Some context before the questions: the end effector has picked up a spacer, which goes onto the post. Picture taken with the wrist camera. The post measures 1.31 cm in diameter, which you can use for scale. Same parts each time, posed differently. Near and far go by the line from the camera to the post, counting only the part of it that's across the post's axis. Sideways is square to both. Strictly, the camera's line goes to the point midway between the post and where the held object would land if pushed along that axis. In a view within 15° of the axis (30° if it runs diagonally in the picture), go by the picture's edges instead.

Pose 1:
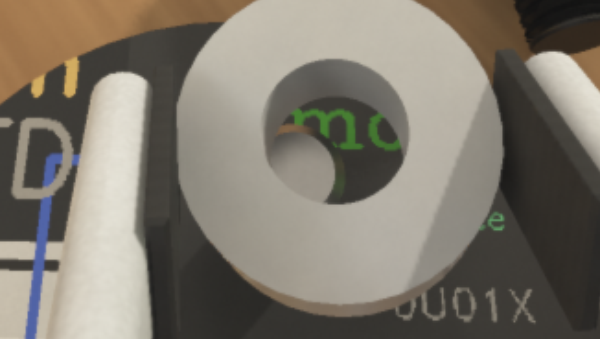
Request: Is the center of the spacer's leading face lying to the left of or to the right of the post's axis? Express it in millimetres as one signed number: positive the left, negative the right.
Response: -5
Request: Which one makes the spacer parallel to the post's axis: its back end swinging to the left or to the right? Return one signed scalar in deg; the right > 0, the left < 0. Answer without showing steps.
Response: 5.8
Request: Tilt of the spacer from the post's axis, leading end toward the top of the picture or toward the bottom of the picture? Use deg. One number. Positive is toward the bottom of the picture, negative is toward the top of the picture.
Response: -0.2
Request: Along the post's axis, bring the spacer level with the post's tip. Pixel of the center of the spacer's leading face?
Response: (334, 167)

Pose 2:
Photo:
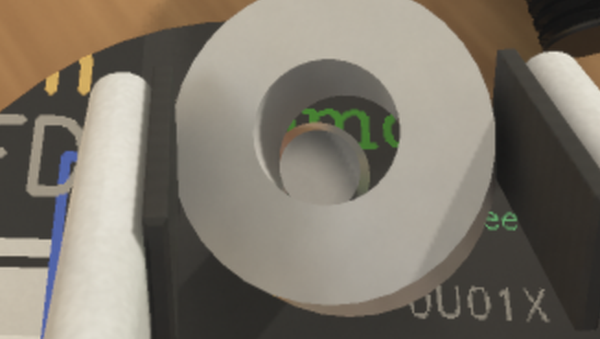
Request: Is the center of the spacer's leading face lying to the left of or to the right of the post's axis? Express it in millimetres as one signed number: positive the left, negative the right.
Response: -2
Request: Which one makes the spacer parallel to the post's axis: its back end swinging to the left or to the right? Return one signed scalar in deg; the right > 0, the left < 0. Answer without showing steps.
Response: 13.4
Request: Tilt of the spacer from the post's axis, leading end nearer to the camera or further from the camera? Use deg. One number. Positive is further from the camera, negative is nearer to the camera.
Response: 7.3
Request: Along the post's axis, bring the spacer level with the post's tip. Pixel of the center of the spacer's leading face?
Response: (339, 169)

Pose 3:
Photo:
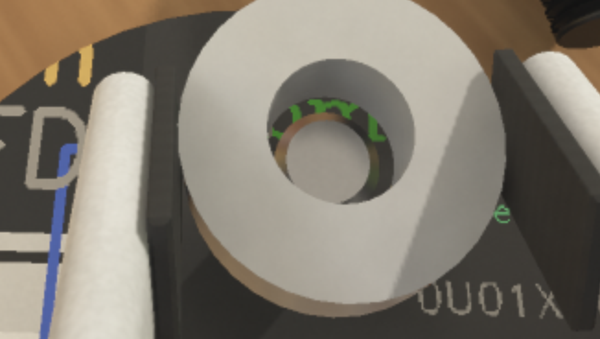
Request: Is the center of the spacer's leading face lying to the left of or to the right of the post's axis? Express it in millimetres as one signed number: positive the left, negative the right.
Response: 0
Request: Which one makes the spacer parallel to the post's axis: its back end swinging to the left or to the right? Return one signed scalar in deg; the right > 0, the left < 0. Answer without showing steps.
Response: 0.0
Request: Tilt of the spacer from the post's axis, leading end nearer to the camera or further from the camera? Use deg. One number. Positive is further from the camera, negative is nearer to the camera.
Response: 0.0
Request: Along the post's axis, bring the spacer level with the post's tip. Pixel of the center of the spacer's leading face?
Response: (327, 160)

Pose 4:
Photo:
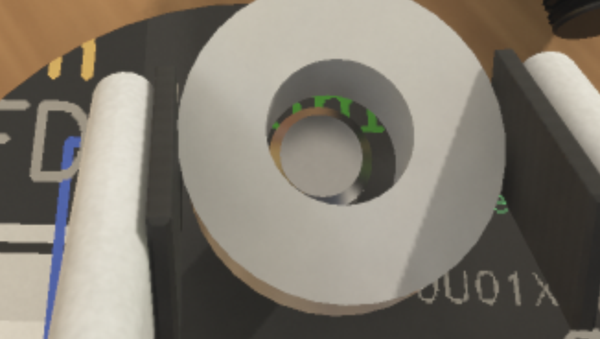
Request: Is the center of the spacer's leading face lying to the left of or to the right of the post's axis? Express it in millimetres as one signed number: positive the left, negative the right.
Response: -1
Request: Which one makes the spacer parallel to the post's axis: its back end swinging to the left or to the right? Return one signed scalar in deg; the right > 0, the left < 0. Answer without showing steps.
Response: 0.0
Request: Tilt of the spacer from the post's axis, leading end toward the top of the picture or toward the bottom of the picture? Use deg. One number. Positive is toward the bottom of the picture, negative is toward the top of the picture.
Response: 0.0
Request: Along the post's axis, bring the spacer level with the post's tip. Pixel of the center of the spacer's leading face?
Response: (328, 162)

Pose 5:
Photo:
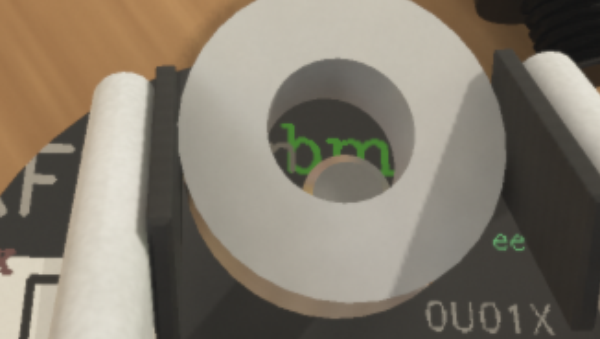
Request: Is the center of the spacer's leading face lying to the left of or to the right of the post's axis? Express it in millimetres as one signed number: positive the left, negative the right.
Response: 5
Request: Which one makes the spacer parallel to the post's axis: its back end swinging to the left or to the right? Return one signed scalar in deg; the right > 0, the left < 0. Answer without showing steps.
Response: 0.1
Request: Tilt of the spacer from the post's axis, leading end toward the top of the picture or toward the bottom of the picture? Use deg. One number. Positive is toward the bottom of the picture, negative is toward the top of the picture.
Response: 0.0
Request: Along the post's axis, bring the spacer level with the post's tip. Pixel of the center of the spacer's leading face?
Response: (314, 199)

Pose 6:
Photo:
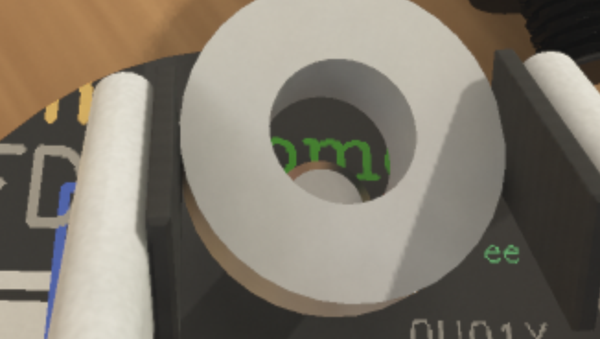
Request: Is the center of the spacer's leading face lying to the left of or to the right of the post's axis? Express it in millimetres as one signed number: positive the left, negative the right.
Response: 0
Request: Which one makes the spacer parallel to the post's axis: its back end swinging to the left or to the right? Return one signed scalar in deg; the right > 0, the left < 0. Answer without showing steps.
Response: -2.2
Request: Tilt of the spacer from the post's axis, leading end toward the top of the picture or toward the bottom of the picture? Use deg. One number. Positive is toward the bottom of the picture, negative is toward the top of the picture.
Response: -0.1
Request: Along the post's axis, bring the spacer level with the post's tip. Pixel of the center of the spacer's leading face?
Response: (319, 172)

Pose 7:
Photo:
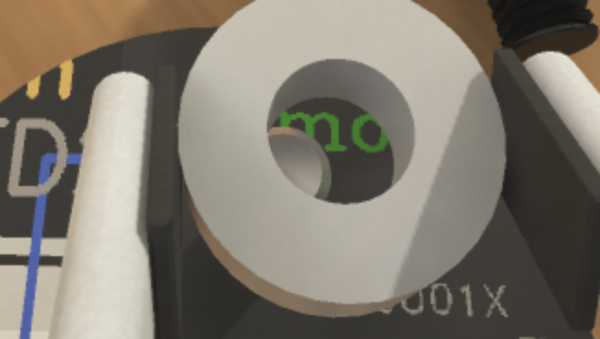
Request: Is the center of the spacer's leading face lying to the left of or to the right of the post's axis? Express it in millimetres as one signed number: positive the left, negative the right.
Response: -5
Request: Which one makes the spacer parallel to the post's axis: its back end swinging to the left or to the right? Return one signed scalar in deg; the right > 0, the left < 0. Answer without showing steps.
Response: 0.0
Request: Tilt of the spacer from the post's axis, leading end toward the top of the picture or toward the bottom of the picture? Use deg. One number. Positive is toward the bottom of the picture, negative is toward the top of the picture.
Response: 0.0
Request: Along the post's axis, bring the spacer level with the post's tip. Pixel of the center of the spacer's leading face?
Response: (320, 179)
